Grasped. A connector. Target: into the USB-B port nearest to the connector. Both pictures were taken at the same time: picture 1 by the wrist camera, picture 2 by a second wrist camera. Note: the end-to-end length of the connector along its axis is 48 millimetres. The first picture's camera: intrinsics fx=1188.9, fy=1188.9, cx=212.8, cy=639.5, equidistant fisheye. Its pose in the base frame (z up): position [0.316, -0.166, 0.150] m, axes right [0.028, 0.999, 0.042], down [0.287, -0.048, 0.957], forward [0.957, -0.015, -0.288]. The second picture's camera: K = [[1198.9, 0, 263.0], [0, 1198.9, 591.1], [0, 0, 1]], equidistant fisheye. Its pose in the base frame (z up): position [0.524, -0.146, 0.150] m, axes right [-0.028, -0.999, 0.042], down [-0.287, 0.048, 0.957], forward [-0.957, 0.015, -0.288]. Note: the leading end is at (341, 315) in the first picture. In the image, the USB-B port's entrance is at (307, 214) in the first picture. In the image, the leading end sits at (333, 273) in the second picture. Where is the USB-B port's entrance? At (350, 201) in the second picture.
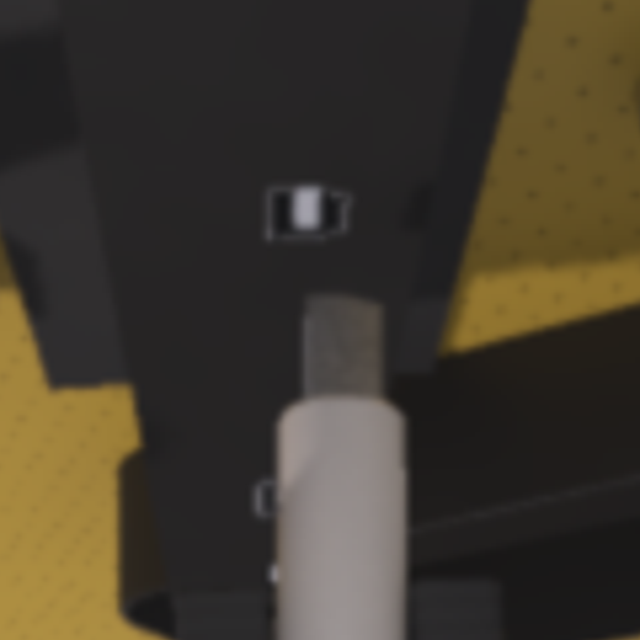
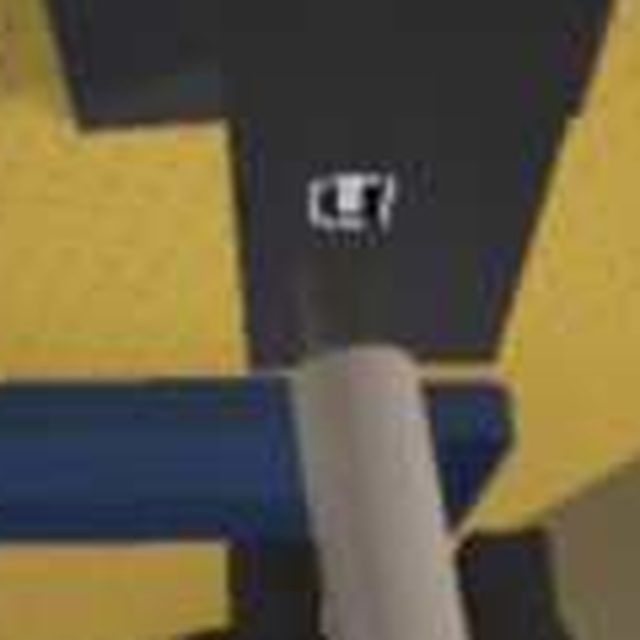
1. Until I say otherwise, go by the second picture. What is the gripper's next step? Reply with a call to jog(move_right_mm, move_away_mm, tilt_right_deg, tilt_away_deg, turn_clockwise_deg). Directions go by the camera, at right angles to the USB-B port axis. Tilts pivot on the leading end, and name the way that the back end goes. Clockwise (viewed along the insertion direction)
jog(2.5, 3.0, -5, 2, -1)
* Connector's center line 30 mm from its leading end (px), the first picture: (340, 597)
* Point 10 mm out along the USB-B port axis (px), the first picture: (315, 293)
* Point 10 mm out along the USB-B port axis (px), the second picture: (357, 279)
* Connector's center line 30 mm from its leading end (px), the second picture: (381, 545)
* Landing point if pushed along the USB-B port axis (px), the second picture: (326, 187)
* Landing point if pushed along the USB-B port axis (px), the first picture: (331, 229)

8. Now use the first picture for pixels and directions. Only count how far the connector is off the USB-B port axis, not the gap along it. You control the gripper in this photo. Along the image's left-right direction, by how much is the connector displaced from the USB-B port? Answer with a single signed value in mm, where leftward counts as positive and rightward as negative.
-2 mm

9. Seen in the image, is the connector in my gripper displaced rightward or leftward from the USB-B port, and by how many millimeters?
Rightward, 2 mm

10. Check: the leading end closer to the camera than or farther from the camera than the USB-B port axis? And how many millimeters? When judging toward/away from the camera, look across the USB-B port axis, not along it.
Farther, 3 mm
